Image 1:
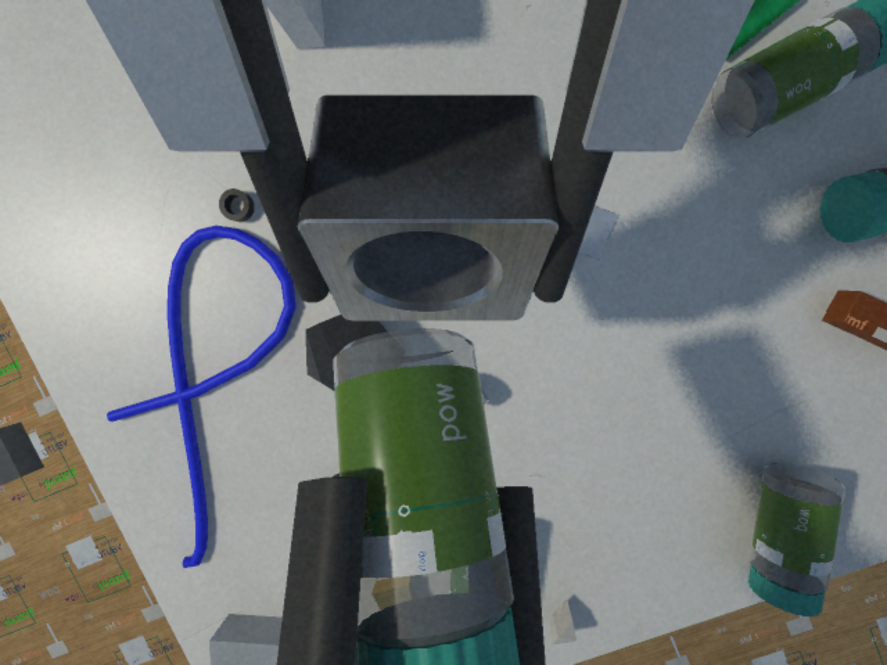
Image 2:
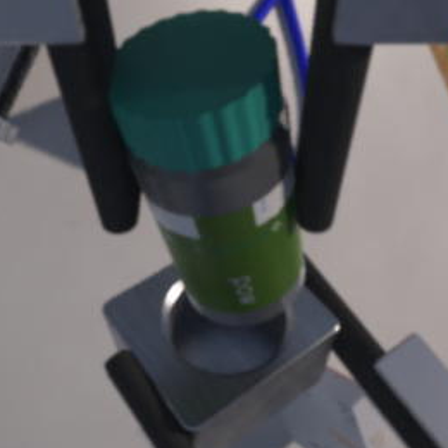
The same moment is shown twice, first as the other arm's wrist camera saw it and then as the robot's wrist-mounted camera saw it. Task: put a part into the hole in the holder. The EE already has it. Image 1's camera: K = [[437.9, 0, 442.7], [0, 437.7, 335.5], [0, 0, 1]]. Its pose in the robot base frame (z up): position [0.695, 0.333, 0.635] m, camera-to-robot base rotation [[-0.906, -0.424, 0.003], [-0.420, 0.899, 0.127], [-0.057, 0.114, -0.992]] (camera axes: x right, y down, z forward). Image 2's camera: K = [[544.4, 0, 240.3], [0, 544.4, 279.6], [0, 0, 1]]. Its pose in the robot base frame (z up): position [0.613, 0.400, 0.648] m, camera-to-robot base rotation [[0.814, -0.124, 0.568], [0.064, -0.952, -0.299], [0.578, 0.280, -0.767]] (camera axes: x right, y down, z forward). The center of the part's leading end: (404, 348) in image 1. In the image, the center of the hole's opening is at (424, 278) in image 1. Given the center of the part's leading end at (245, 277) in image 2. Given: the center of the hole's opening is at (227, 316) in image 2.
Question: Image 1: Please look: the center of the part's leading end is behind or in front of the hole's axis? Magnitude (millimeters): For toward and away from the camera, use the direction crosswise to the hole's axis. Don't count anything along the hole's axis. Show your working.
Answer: Image 1: leading end at (404, 348), hole at (424, 278)
Image 2: leading end at (245, 277), hole at (227, 316)
Let g be the gap along the axis, d the offset away from image 1's camera, and s the offset to the right in image 1
s ≈ -4.7 mm
In image 1 it looks 17.4 mm out along the axis: 0.87 g + 0.5 d + 0.01 s = 17.4
In image 2 it looks 5.3 mm across the axis (right is positive): -0.52 d - 0.85 s = 5.3
Solving: g = 21.5 mm, d = -2.5 mm
Answer: in front, 2.5 mm

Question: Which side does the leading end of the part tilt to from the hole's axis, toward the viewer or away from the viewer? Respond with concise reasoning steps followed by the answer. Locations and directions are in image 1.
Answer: If it were straight, the part would be seen about 69° from end-on
It's seen about 74° from end-on
Its tail end leans 74 - 69 = 5° away from the viewer, so its leading end points toward the viewer
Answer: toward

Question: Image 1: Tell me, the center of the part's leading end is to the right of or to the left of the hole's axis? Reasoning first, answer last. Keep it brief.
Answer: Leading end at (404, 348), hole at (424, 278)
Gap along the axis ≈ 21.5 mm
Pushed straight in, it lands at (407, 272)
Its miss has a component of 17.5 px to the left
Scale that way ≈ 3.73 px/mm
Offset = 17.5 / 3.73 = 4.7 mm
Answer: left

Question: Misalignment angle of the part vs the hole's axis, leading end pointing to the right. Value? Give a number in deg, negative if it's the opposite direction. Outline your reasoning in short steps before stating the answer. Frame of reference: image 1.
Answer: Leading end at (404, 348)
50 mm back along its center line: (428, 572)
If it were straight, that would be at (395, 578)
The difference has a component of 32.5 px to the right
At about 4.8 px/mm, that's 32.5 / 4.8 = 6.8 mm
Its tail end leans asin(6.8 / 50) = 8° that way, so its leading end points to the left
Answer: -8
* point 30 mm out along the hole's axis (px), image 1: (422, 384)
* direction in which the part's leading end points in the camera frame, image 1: [-0.13, -0.95, 0.28]
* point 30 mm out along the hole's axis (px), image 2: (226, 260)
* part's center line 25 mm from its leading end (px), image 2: (230, 221)
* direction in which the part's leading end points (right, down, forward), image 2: [0.15, 0.56, 0.82]
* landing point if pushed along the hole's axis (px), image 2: (244, 315)

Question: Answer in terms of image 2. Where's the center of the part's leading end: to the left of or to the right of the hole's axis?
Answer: right

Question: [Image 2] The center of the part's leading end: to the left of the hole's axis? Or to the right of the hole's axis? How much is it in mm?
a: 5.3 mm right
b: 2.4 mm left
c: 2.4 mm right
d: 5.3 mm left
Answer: a
